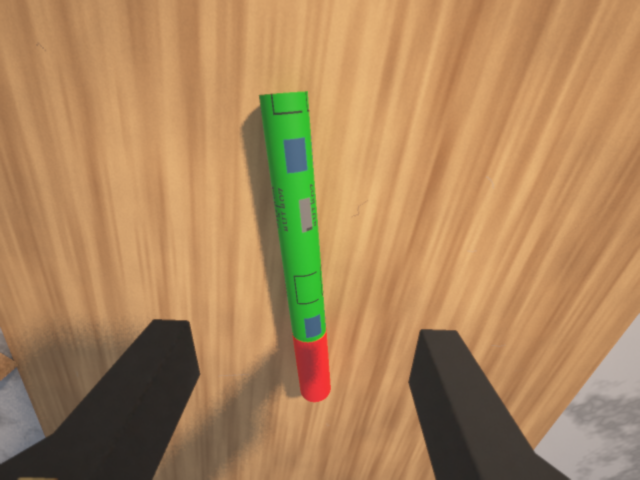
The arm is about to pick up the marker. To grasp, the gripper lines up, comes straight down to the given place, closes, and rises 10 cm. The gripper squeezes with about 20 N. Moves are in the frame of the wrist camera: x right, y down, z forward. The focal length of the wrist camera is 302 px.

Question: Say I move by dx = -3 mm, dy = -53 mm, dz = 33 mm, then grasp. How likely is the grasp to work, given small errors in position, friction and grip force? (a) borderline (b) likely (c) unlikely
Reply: b

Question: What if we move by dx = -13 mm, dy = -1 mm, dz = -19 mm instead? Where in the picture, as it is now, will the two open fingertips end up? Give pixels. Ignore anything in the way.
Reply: [92, 381] and [379, 393]

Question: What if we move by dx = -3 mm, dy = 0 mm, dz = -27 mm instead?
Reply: [114, 404] and [441, 417]
